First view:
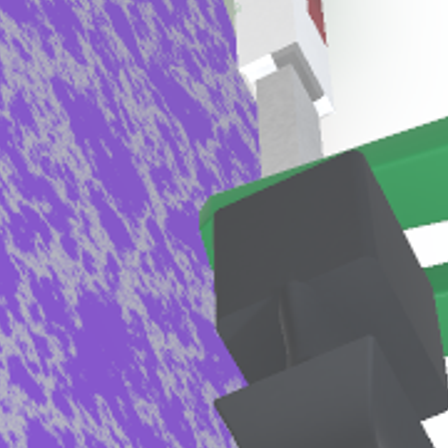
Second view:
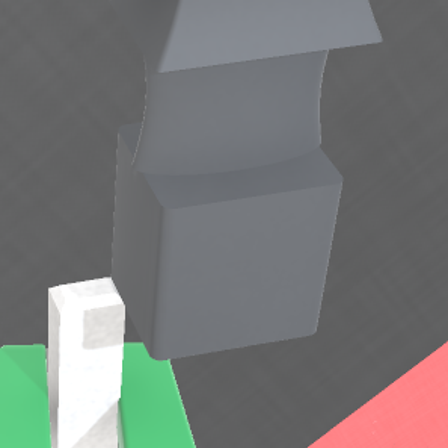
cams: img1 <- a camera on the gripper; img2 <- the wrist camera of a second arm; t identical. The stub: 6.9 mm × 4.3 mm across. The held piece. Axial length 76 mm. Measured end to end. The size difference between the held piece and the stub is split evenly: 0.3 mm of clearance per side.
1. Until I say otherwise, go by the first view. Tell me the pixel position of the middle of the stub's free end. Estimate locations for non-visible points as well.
(310, 368)

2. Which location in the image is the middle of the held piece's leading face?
(323, 253)

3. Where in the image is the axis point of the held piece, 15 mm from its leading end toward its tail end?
(333, 348)

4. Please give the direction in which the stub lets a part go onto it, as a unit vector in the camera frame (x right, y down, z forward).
[0.02, -0.64, 0.77]

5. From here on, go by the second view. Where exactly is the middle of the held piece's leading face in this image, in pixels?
(210, 304)

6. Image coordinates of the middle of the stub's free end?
(87, 288)

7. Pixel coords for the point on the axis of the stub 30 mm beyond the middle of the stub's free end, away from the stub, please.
(96, 17)

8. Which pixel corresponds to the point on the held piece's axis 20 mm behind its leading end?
(230, 129)

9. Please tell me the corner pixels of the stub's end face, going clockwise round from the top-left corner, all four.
(59, 285), (107, 277), (115, 292), (66, 300)

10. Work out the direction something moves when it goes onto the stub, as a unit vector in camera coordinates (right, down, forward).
[0.03, 0.76, 0.65]

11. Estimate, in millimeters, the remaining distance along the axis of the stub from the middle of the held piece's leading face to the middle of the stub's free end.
0.7 mm

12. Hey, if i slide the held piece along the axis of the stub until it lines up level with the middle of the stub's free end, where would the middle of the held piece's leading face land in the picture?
(210, 310)

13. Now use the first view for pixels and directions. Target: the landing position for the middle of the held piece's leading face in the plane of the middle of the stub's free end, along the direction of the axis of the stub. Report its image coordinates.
(323, 249)

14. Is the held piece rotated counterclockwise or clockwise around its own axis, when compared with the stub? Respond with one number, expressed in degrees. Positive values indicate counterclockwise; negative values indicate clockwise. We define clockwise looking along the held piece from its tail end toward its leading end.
-1

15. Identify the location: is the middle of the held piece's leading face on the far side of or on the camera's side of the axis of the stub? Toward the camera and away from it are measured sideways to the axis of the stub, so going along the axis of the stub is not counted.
Camera's side

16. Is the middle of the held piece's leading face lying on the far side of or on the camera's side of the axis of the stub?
Camera's side
